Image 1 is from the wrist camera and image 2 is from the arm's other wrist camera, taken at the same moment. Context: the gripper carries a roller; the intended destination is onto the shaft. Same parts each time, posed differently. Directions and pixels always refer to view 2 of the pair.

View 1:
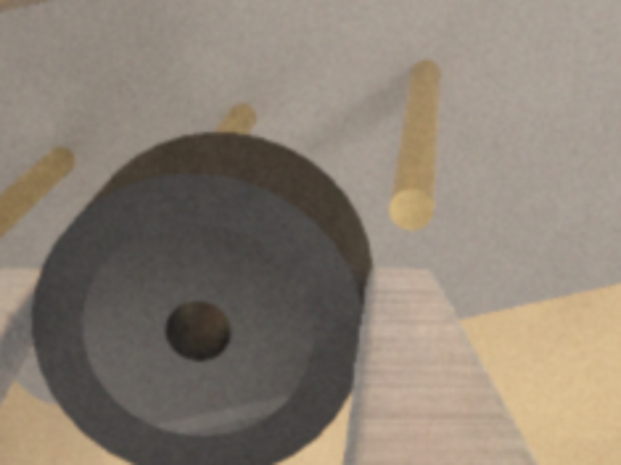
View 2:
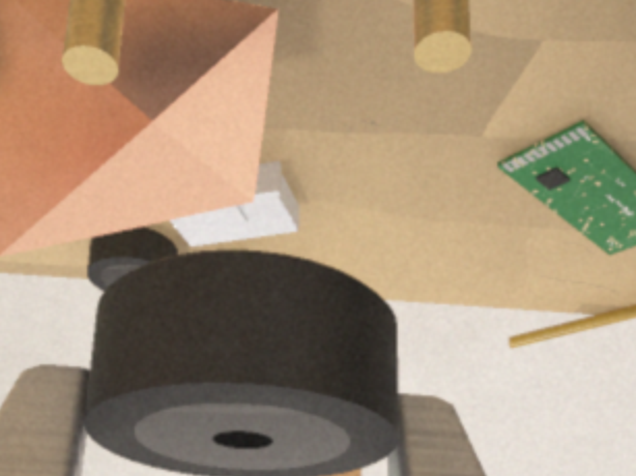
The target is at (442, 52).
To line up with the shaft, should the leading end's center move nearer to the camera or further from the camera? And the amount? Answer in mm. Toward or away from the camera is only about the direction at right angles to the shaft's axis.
nearer, 7.5 mm

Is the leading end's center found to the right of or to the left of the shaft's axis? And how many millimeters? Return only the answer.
left, 17.2 mm

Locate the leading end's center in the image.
(248, 322)

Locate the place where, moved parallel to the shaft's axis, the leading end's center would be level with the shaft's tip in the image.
(258, 111)

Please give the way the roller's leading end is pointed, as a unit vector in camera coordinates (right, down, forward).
[0.03, -0.96, 0.29]

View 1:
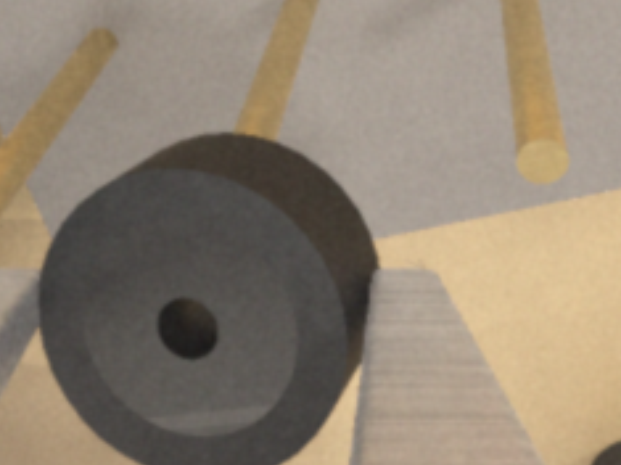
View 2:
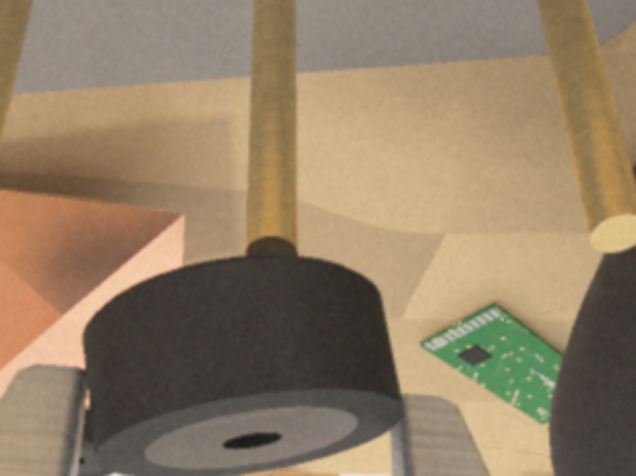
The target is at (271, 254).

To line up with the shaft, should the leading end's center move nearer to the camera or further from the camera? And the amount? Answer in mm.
nearer, 0.2 mm

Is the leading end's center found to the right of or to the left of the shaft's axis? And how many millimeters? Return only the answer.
left, 3.4 mm

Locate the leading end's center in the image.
(233, 321)

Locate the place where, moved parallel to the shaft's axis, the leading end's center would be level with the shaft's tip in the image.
(235, 254)

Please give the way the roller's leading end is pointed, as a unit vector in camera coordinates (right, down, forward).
[-0.16, -0.96, 0.22]

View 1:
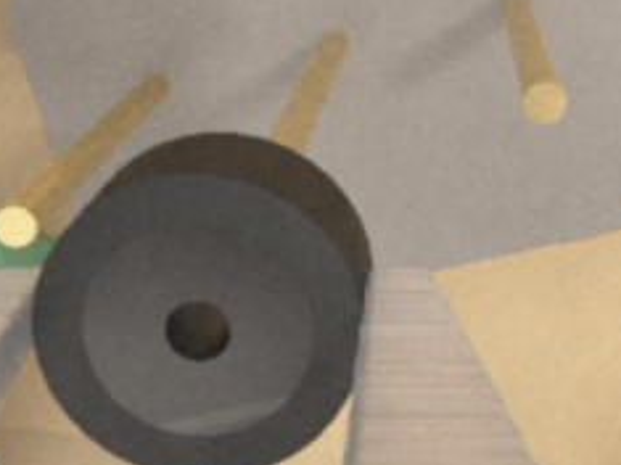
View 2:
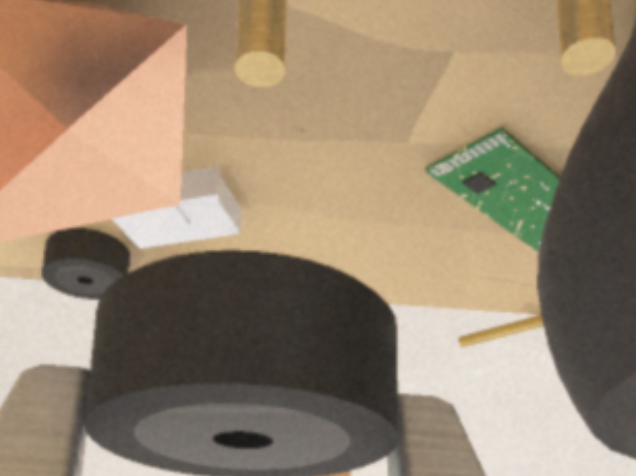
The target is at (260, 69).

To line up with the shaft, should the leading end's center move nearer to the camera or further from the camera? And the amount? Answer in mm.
0.0 mm

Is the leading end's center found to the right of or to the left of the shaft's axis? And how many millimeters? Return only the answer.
0.0 mm

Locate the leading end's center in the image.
(248, 322)

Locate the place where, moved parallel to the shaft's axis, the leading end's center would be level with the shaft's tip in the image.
(260, 69)

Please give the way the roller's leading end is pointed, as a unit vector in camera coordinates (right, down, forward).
[0.03, -0.96, 0.29]

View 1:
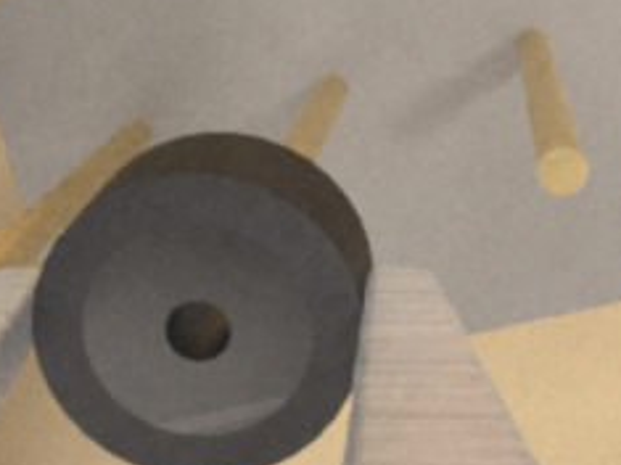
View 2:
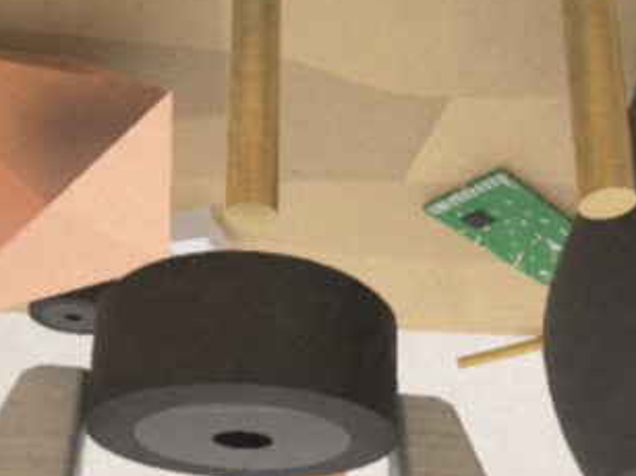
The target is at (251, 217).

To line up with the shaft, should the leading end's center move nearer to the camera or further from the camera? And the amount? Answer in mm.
nearer, 1.3 mm

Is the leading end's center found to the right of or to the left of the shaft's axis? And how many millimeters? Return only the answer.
left, 0.1 mm

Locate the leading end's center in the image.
(248, 322)

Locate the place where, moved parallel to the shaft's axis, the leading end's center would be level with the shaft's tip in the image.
(250, 224)

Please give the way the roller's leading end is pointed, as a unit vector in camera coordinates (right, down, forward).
[0.03, -0.96, 0.29]

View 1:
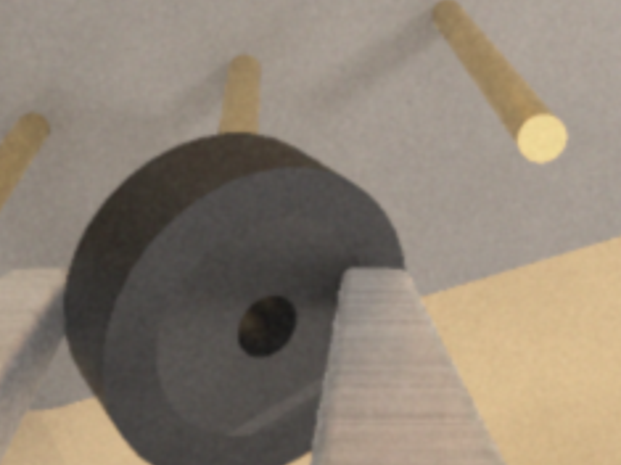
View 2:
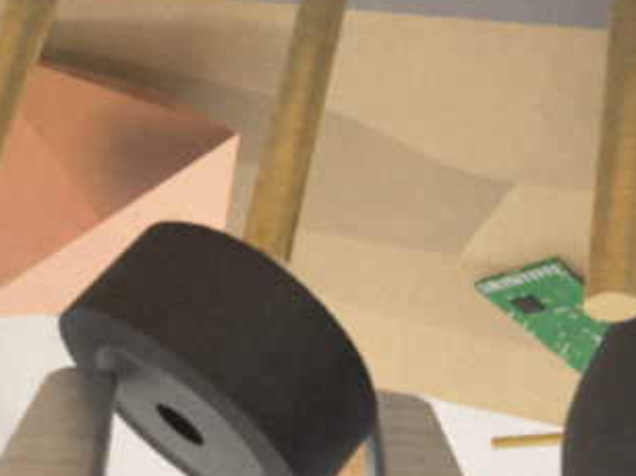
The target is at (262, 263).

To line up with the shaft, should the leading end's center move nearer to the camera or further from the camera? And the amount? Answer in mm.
further, 0.9 mm

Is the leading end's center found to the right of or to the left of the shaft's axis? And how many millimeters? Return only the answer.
right, 1.2 mm

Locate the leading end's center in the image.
(259, 334)

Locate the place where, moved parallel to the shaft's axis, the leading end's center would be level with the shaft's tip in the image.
(275, 262)

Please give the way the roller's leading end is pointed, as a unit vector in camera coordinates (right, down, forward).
[0.59, -0.74, 0.33]
